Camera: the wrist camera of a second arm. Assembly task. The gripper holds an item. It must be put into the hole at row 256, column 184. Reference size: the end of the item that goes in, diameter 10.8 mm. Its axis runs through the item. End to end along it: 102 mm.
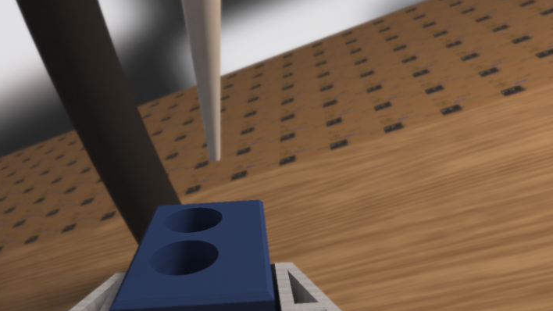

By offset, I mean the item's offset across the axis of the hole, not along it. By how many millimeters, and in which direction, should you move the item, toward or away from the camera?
5.9 mm away from the camera

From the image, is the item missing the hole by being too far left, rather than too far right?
No

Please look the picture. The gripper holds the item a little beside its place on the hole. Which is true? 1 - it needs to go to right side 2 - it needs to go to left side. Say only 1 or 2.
2
